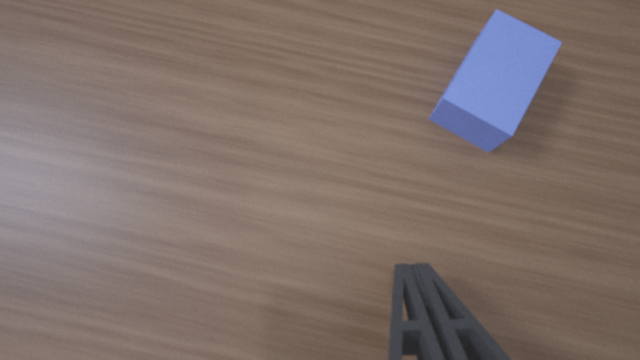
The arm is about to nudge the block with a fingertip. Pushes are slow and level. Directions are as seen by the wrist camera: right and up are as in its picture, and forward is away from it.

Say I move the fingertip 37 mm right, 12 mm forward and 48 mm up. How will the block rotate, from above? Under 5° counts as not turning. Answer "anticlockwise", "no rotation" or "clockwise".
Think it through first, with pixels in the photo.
The push goes from (410, 268) to (512, 116).
In the photo, it goes mostly up.
The center of mass is at (492, 82). Projected to the push's height, it's at (497, 76).
The push's line passes right of the center of mass.
Pushing up, right of the center of mass, turns it counterclockwise.
Answer: anticlockwise
